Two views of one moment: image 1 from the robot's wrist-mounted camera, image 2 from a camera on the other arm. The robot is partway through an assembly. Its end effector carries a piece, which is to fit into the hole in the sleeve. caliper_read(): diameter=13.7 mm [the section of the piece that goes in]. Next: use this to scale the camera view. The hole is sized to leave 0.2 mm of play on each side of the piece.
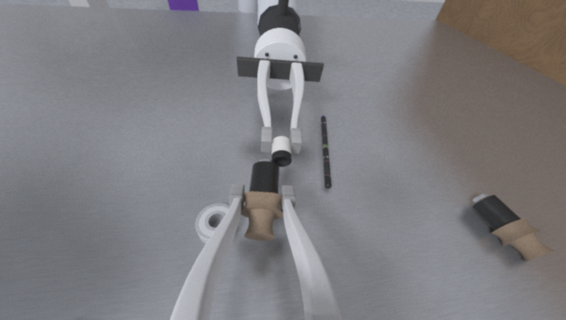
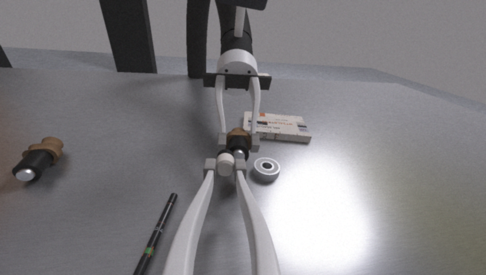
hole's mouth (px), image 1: (281, 161)
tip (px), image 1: (266, 162)
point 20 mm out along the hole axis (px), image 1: (281, 181)
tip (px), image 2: (238, 157)
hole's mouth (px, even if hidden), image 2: (225, 156)
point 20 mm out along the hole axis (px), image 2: (225, 147)
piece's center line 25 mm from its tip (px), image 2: (238, 147)
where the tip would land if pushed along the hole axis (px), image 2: (238, 157)
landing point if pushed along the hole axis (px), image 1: (266, 162)

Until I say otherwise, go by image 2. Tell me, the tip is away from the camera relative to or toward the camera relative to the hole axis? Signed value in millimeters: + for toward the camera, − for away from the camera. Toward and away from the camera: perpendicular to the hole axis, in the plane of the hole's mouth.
-2.2

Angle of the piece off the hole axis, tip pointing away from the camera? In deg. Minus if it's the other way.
-1.5

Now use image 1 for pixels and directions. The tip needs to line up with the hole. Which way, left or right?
right

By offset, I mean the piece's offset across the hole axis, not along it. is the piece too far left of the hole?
yes
